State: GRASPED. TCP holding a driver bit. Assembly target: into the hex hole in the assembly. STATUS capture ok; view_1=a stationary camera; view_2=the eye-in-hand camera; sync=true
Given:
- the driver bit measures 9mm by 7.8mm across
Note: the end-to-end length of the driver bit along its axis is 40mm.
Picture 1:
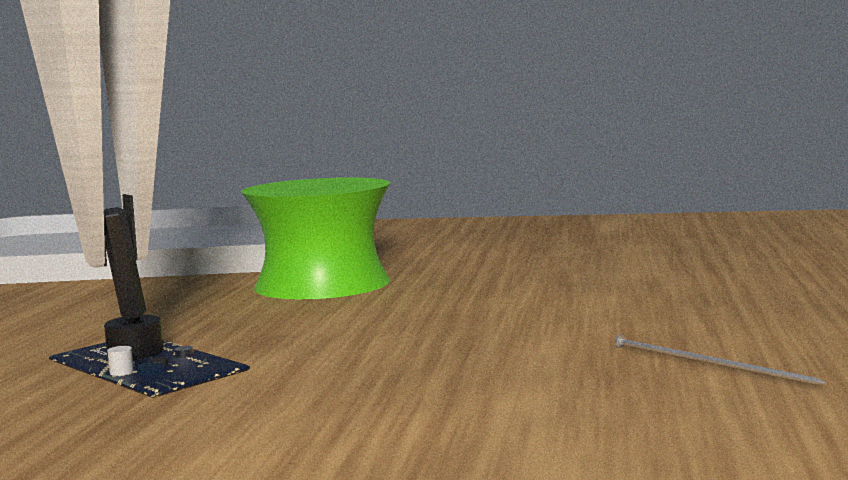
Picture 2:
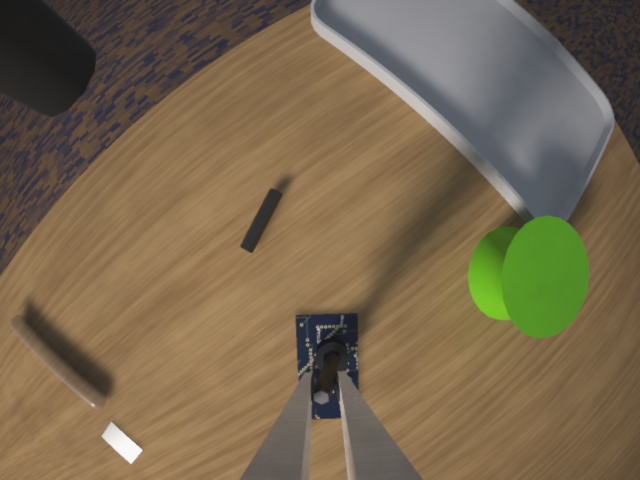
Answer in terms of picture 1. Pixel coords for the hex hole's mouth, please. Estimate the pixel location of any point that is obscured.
(132, 320)
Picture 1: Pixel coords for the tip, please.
(134, 314)
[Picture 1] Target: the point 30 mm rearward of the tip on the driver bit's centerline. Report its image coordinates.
(117, 237)
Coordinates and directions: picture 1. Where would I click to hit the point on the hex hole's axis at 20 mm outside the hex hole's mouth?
(127, 266)
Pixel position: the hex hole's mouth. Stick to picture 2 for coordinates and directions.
(332, 358)
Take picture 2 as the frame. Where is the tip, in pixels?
(334, 360)
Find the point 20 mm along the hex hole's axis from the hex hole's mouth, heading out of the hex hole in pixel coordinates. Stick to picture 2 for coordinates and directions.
(333, 370)
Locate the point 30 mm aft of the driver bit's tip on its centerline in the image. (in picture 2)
(324, 386)
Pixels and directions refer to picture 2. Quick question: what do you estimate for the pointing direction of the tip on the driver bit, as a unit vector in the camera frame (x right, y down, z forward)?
[0.19, -0.10, 0.98]
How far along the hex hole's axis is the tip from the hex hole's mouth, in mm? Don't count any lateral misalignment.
2 mm
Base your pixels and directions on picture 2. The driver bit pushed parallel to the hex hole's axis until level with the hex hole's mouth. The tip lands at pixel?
(333, 358)
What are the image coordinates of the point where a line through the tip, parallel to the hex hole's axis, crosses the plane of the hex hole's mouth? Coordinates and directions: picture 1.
(134, 320)
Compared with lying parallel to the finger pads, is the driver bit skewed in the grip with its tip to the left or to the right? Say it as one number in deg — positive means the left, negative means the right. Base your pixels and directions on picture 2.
-11
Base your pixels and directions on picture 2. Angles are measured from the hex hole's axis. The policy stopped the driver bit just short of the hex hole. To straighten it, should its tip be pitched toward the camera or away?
Its tip should be pitched away from the camera.
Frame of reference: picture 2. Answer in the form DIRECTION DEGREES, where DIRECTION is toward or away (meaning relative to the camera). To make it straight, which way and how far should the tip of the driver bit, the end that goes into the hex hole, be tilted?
away 7
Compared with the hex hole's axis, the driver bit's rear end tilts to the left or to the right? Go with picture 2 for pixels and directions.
Left
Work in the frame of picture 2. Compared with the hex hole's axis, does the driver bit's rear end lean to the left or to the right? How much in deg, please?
Left, 12°
